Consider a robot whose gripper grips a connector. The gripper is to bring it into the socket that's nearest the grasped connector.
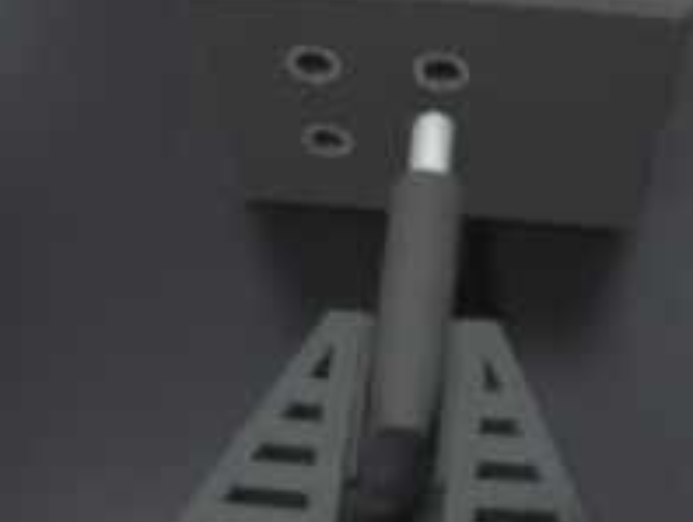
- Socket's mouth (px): (441, 72)
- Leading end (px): (434, 122)
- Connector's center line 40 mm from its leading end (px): (406, 393)
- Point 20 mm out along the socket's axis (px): (425, 187)
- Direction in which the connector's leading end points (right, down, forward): [0.09, -0.88, 0.47]
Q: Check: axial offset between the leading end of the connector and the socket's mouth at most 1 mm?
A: No
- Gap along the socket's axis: 9 mm
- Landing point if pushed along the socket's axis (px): (440, 74)
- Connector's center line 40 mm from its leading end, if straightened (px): (398, 390)
